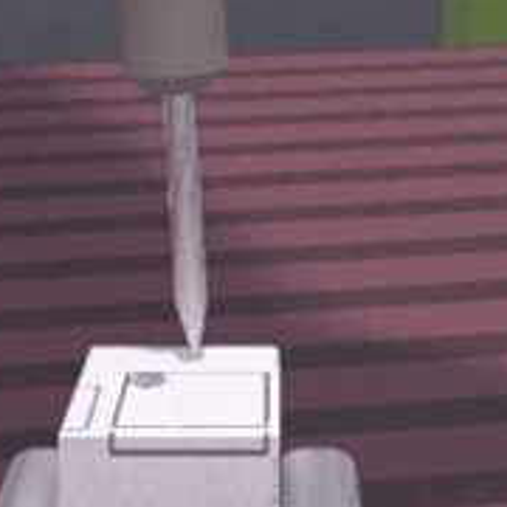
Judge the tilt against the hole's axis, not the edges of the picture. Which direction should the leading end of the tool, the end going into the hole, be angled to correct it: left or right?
left
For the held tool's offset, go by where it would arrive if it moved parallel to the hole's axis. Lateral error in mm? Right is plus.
4.3 mm
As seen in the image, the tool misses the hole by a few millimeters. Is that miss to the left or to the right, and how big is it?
To the right, 4.3 mm
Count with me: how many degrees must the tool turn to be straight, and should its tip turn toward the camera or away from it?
2 degrees, away from the camera.
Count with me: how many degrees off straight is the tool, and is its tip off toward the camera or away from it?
2 degrees, toward the camera.
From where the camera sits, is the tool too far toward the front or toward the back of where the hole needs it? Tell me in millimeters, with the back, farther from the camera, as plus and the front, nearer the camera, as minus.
+3.5 mm
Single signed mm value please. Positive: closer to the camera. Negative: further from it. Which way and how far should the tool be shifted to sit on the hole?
3.5
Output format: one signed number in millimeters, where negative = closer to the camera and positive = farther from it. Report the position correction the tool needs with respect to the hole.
-3.5
